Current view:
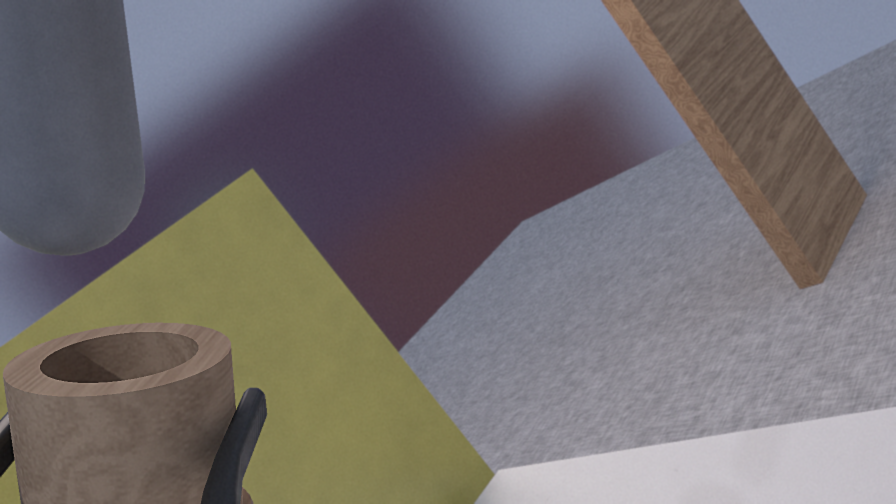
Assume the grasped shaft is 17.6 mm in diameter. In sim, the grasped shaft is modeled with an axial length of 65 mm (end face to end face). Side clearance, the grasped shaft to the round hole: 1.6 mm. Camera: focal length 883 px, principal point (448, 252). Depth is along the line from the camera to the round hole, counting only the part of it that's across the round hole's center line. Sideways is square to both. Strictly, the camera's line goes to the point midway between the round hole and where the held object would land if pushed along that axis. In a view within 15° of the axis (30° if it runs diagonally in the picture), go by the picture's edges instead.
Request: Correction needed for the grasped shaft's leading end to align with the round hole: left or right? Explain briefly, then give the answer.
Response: Leading end at (74, 251), round hole at (121, 355)
Gap along the axis ≈ 18.9 mm
Pushed straight in, it lands at (92, 404)
Its miss has a component of 34.6 px left
Scale that way ≈ 8.31 px/mm
Offset = 34.6 / 8.31 = 4.2 mm
=> right
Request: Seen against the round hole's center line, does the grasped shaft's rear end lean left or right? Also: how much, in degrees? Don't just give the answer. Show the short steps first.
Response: Leading end at (74, 251)
20 mm back along its center line: (47, 74)
If it were straight, that would be at (53, 74)
The difference has a component of 6.1 px left
At about 9.95 px/mm, that's 6.1 / 9.95 = 0.6 mm
Its rear end leans asin(0.6 / 20) = 2° that way, so its leading end points right
=> 2 degrees left
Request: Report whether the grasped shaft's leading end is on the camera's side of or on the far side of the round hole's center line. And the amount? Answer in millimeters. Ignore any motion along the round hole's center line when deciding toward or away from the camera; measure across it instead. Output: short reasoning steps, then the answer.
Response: Leading end at (74, 251), round hole at (121, 355)
Gap along the axis ≈ 18.9 mm
Pushed straight in, it lands at (92, 404)
Its miss has a component of 44.4 px towards the camera
Scale that way ≈ 2.57 px/mm
Offset = 44.4 / 2.57 = 17.3 mm
=> 17.3 mm to the camera's side
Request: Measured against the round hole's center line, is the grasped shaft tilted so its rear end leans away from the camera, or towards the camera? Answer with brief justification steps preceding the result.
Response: If it were straight, the grasped shaft would be seen about 78° from end-on
It's seen about 77° from end-on
Its rear end leans 78 - 77 = 1° towards the camera, so its leading end points away from the camera
=> towards
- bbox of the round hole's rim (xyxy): [40, 331, 198, 382]
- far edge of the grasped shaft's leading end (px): (74, 248)
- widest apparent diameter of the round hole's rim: 159 px
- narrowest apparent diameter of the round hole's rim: 47 px
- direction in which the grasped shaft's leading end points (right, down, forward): [0.04, 0.96, 0.26]
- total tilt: 2 degrees
